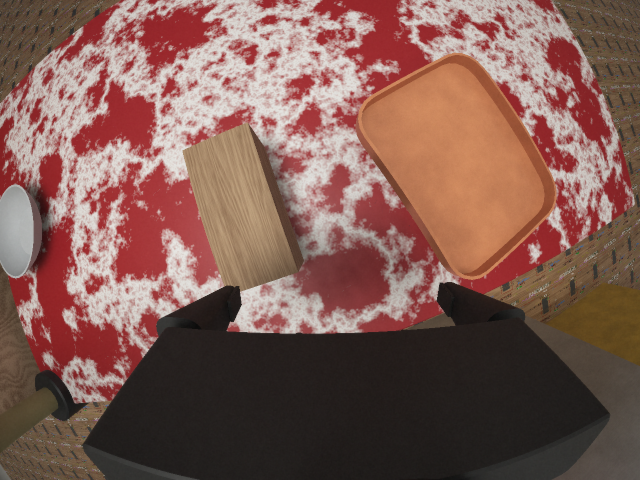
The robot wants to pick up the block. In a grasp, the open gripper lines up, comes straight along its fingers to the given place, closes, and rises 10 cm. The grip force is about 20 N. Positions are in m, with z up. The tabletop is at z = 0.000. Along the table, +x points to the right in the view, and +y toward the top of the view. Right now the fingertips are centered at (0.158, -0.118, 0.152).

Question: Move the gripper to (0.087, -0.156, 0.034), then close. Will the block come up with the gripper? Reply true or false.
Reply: false

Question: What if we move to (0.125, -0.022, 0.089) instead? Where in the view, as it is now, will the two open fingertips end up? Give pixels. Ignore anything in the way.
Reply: (222, 143) and (359, 138)

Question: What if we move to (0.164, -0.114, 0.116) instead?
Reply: (265, 276) and (426, 273)
